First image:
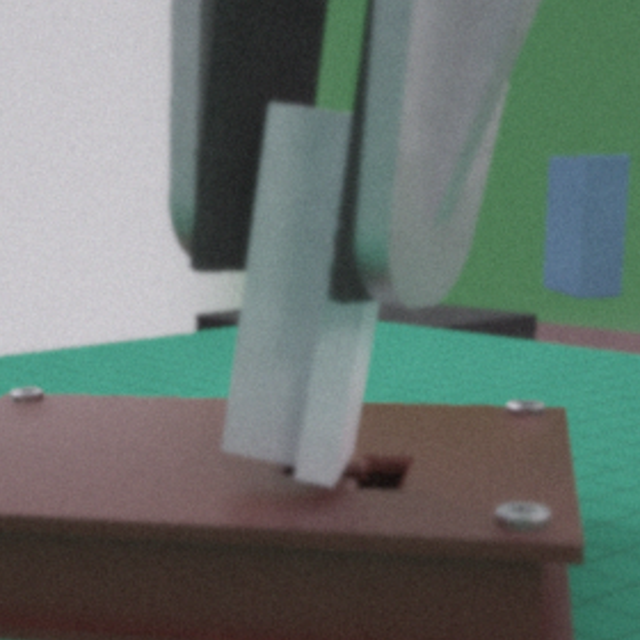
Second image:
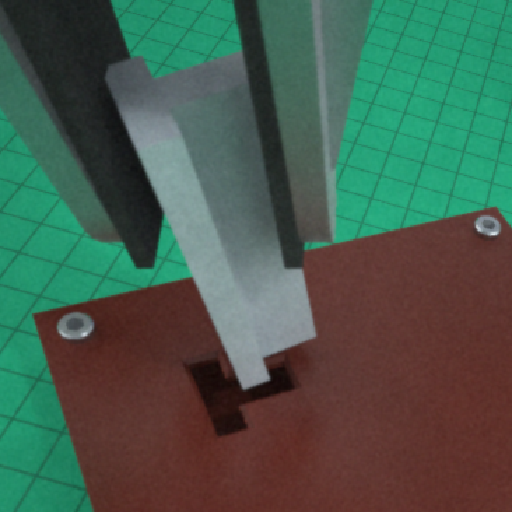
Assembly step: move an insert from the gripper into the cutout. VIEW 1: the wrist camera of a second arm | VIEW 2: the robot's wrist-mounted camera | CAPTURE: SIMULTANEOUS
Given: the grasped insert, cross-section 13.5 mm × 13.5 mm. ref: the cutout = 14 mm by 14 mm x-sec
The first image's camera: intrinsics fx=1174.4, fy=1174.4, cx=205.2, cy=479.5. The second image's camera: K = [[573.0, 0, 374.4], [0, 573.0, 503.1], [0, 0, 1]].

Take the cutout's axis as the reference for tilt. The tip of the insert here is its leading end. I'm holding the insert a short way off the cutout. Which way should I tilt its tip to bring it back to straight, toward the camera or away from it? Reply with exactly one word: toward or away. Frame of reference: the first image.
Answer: toward
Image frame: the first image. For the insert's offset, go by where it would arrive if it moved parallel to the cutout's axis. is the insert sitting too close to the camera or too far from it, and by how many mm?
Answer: too close to the camera, 3.7 mm
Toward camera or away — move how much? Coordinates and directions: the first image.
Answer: 3.7 mm away from the camera.
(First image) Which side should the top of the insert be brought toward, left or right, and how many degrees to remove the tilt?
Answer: Left, 9°
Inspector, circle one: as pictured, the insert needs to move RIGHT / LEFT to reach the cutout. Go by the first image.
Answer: Right
